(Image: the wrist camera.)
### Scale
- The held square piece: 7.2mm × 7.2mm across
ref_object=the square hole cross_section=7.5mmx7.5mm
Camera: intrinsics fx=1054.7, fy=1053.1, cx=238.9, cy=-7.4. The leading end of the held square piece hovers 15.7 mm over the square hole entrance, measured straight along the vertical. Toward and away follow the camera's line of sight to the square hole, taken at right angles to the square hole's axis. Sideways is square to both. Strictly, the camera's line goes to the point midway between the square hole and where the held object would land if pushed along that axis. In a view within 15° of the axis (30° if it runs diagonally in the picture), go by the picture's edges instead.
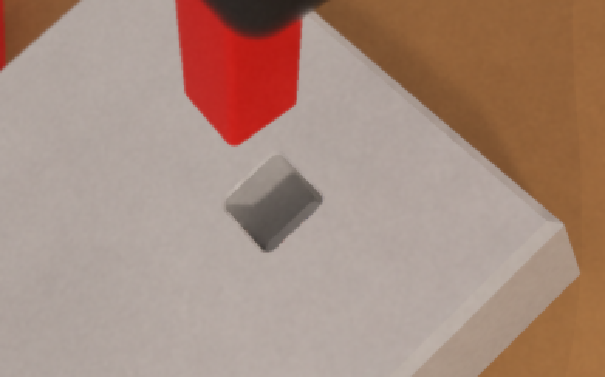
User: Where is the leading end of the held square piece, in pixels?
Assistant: (240, 97)
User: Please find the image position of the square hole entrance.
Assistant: (271, 200)
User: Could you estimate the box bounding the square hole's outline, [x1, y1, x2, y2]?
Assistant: [220, 149, 325, 254]
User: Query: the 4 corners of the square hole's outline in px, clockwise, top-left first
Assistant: (220, 202), (277, 149), (325, 198), (266, 254)
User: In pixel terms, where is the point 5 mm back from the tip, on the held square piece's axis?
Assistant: (239, 66)
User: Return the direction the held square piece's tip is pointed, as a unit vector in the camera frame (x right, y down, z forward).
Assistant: [0.01, 0.57, 0.82]
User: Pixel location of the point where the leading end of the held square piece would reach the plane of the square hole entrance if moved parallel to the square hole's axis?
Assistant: (298, 173)
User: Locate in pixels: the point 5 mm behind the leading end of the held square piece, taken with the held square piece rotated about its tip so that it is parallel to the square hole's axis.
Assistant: (218, 68)
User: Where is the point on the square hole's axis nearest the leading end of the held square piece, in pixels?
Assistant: (209, 127)
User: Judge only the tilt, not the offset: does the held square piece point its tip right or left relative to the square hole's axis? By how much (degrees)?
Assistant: Left, 17°
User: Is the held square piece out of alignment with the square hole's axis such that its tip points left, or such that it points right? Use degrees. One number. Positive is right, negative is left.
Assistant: -17
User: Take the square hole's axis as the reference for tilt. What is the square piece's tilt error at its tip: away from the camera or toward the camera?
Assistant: The tip is off by 12° away from the camera.
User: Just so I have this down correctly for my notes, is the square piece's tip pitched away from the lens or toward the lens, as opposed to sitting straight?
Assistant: Away
